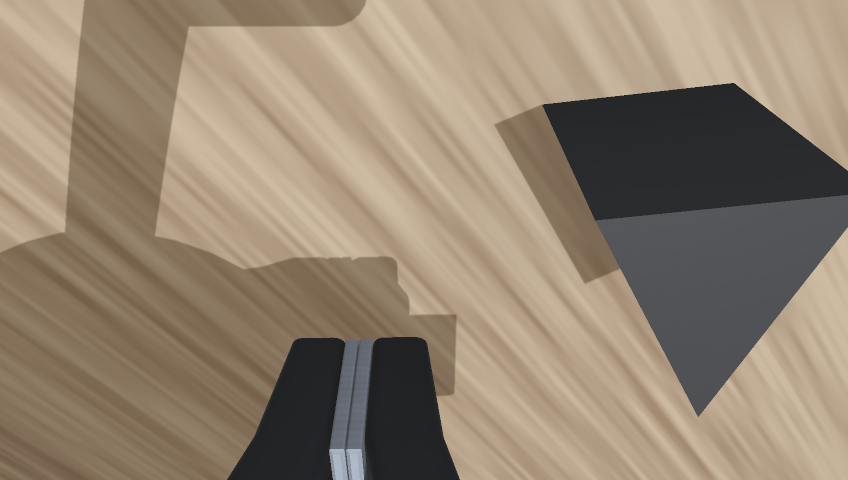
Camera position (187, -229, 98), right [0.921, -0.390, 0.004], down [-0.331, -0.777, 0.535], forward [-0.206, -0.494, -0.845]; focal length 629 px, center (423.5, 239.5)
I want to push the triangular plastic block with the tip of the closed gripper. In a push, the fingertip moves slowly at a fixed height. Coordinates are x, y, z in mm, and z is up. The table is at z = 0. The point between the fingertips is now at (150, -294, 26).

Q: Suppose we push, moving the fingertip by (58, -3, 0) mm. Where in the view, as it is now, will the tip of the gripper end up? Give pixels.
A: (734, 289)

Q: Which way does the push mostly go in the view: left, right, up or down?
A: right

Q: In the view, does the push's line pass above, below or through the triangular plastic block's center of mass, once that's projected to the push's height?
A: Below it

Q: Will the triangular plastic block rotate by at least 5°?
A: Yes

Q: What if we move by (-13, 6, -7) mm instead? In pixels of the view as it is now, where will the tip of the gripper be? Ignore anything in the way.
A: (283, 358)
